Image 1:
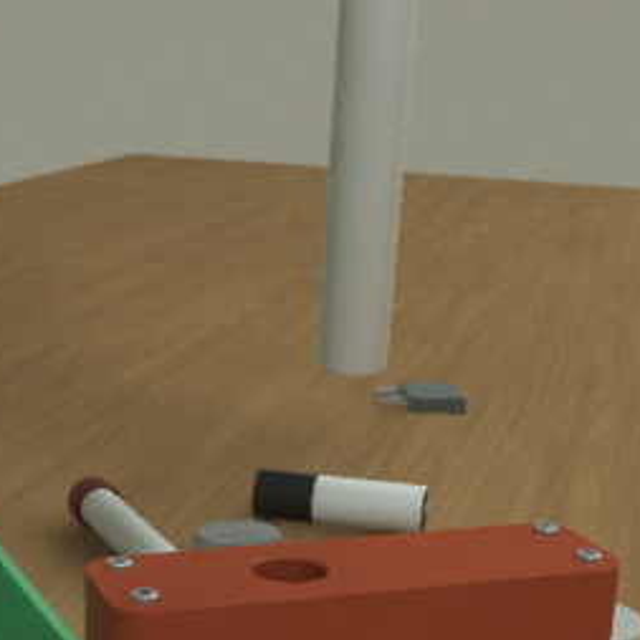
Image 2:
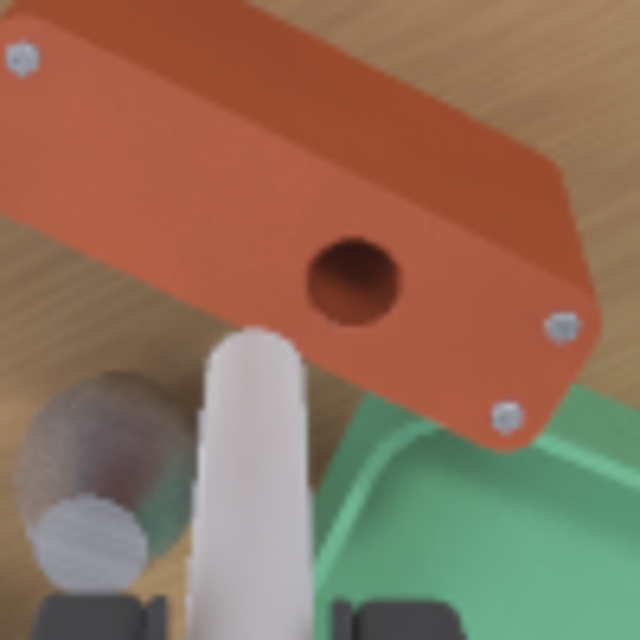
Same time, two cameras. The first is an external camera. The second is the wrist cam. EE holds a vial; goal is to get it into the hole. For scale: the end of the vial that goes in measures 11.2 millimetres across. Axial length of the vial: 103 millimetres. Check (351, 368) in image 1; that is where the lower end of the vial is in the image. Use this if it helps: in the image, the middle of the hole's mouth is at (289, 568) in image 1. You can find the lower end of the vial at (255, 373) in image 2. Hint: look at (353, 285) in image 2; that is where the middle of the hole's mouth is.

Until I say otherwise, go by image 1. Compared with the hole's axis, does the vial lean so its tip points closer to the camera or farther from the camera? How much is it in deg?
farther, 3.8 degrees
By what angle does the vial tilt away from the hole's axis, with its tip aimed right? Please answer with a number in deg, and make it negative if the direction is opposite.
-0.7
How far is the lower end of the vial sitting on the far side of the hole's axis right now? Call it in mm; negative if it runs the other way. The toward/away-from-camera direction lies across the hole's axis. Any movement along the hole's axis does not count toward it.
7.6
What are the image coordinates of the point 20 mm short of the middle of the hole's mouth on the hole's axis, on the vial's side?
(294, 448)
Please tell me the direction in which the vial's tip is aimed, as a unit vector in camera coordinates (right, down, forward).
[-0.05, 0.91, 0.42]
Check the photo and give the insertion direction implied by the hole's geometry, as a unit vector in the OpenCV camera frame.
[-0.04, 0.93, 0.36]
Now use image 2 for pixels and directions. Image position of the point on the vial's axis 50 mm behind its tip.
(250, 565)
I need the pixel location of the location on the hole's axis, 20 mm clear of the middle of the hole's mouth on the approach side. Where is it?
(352, 345)
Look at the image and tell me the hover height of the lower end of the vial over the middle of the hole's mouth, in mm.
31.6 mm
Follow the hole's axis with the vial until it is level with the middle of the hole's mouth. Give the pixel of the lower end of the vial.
(267, 274)
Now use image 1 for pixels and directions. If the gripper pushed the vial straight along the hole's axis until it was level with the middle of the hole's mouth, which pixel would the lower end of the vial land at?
(339, 555)
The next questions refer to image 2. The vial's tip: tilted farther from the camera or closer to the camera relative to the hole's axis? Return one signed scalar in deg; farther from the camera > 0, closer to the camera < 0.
3.2
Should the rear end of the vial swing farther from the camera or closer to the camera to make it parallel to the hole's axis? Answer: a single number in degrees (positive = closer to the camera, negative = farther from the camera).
-3.2
